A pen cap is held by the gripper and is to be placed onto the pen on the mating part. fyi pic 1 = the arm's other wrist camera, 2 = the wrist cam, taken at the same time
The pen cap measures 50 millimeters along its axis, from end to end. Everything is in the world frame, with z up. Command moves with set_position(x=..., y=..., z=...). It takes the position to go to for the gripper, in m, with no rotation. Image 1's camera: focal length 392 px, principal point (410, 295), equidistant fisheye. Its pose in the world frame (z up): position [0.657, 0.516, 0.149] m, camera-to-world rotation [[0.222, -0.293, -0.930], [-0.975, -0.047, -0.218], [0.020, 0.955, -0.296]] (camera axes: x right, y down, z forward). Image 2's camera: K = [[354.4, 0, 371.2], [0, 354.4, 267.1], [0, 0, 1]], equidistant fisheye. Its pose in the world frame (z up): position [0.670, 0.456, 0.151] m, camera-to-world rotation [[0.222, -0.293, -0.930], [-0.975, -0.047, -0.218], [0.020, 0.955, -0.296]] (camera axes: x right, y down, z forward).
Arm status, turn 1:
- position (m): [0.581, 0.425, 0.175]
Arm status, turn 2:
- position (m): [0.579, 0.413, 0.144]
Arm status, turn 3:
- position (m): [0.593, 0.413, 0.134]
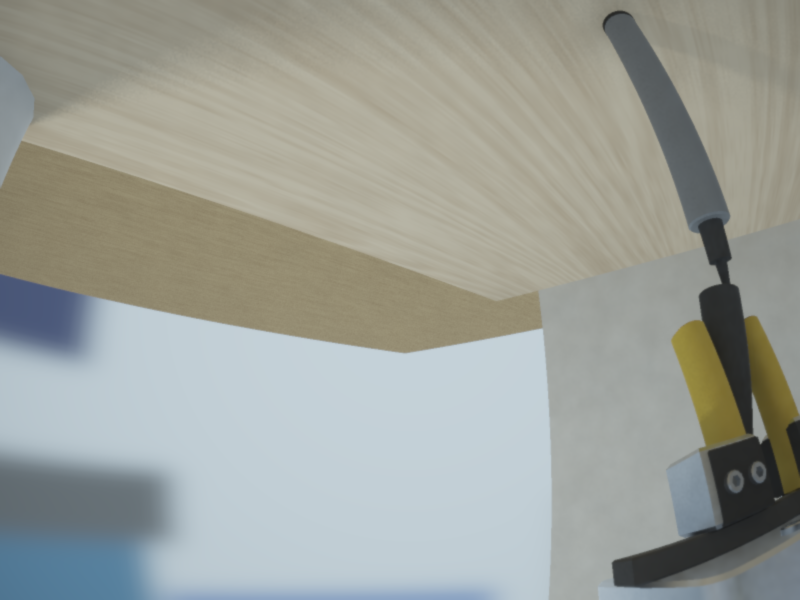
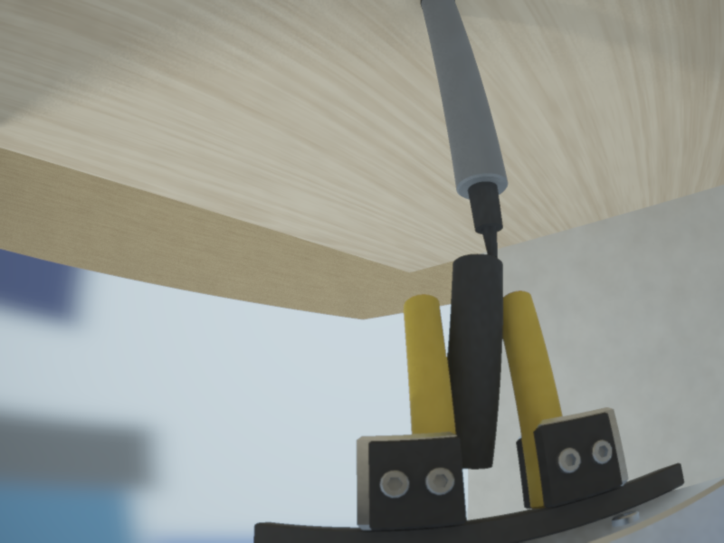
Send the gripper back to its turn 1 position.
set_position(x=0.581, y=0.425, z=0.175)
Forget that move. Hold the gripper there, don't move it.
set_position(x=0.593, y=0.413, z=0.134)
